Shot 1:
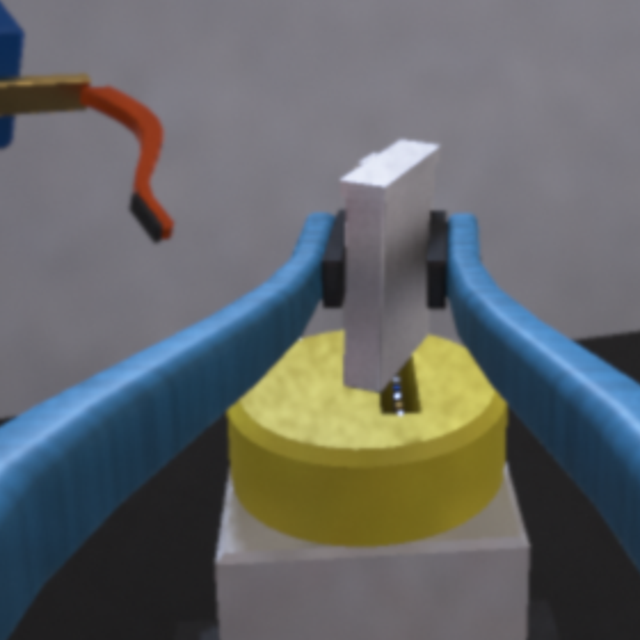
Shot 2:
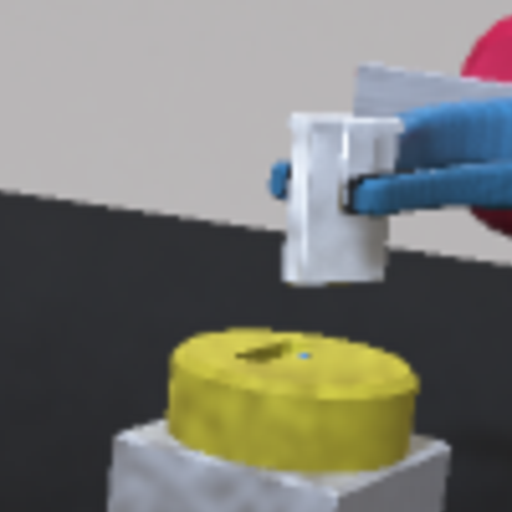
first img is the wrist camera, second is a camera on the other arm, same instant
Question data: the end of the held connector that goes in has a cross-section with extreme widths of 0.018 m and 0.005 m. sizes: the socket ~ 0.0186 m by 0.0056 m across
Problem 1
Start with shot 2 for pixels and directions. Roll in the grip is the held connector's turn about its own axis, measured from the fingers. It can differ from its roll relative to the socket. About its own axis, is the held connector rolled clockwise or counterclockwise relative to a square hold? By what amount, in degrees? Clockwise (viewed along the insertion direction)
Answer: clockwise, 18 degrees

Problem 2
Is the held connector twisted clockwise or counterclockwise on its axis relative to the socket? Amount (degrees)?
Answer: clockwise, 24 degrees

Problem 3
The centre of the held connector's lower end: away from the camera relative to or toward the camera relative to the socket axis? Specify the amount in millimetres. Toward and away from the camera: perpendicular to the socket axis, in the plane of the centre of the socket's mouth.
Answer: away, 11.4 mm

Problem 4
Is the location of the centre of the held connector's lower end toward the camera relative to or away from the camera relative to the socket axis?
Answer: away

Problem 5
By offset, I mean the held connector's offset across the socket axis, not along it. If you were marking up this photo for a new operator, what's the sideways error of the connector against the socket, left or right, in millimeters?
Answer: Right, 8.3 mm

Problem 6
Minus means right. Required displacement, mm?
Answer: 8.3 mm

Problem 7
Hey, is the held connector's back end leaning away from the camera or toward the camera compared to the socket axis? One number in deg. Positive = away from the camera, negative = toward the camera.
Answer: 1

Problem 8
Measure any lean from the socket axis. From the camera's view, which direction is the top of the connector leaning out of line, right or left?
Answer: Left

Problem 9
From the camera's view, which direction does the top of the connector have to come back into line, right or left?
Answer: Right

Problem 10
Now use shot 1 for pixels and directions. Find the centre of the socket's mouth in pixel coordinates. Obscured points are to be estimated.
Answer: (397,382)

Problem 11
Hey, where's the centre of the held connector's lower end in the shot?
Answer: (387,360)

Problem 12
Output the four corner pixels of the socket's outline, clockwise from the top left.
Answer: (375,354), (412,352), (422,413), (380,415)

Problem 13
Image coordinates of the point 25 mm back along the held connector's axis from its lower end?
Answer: (393,173)

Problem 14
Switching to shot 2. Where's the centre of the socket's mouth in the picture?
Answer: (274,351)

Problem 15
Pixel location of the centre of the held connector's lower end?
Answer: (333,281)

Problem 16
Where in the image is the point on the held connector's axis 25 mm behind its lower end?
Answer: (347,127)

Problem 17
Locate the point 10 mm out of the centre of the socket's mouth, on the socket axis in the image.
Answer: (281,290)

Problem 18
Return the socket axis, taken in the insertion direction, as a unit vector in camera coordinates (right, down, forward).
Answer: [-0.09, 0.95, 0.31]

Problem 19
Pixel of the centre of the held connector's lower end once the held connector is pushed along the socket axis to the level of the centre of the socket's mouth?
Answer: (326,342)

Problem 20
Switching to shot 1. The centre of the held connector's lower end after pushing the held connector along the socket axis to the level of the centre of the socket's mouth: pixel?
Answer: (388,432)

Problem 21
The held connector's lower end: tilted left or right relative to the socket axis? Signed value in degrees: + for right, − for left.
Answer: -2

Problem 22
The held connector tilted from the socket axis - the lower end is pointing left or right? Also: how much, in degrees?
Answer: left, 2 degrees
